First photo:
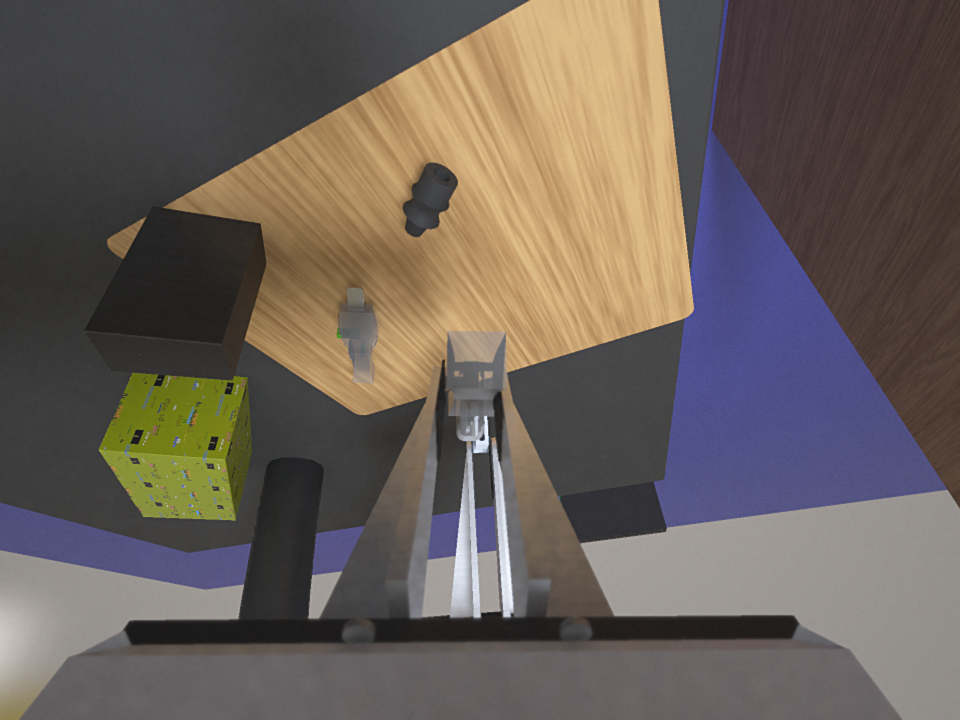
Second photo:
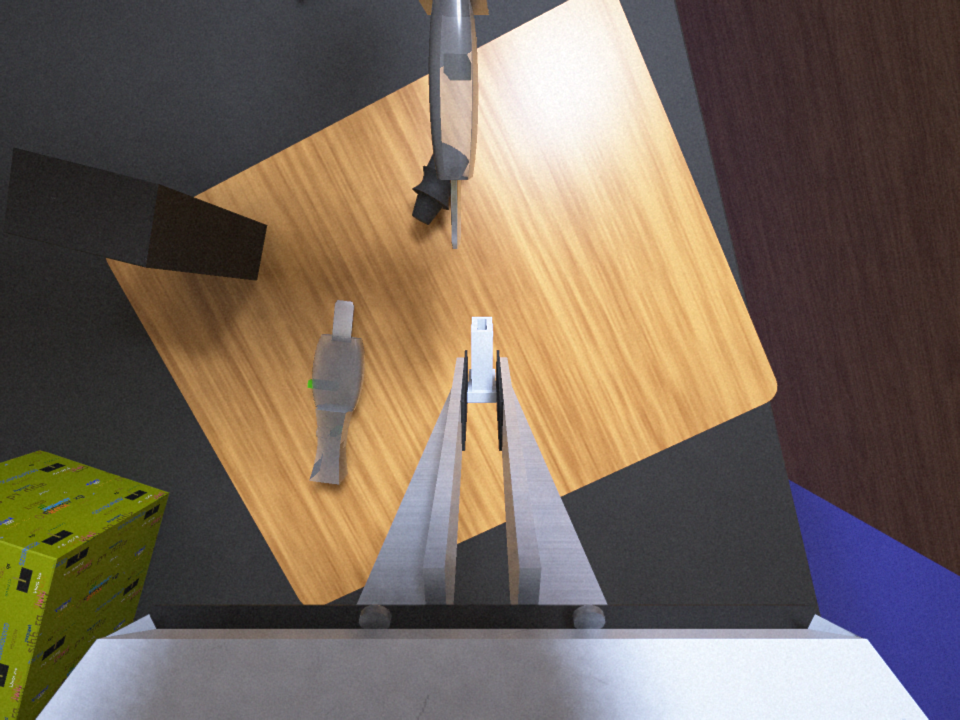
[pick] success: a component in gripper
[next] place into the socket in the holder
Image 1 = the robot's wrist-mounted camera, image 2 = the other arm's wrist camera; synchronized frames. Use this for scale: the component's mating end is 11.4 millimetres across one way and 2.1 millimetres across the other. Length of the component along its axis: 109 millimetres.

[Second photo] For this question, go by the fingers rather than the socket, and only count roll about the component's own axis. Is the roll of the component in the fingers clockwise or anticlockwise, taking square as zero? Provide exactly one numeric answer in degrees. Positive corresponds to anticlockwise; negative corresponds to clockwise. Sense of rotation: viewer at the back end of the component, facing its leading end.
0
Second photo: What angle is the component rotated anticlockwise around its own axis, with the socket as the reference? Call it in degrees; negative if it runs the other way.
-3
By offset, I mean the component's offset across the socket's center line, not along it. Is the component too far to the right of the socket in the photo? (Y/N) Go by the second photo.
N
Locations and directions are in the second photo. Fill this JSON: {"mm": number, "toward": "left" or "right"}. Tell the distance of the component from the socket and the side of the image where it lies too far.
{"mm": 8.5, "toward": "left"}
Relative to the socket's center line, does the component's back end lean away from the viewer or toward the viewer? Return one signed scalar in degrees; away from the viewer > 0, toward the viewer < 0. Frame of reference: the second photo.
-1
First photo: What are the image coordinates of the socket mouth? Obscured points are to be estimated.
(481, 430)
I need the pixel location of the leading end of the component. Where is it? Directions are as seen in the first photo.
(467, 422)
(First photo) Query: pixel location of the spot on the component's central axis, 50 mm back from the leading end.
(470, 401)
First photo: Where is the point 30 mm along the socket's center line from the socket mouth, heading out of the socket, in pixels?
(483, 420)
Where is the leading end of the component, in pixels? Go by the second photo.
(456, 246)
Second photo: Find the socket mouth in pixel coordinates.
(482, 324)
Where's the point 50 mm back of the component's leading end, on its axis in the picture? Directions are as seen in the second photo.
(455, 70)
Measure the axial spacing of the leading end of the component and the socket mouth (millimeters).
27.4 mm
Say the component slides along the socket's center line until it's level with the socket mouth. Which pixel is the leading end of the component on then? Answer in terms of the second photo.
(458, 324)
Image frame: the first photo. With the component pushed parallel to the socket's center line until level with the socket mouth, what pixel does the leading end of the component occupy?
(467, 430)
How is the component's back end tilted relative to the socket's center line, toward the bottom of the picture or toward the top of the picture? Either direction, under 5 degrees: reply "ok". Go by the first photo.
ok
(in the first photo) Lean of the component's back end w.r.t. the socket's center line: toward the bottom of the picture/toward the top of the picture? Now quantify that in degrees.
down, 1 degree
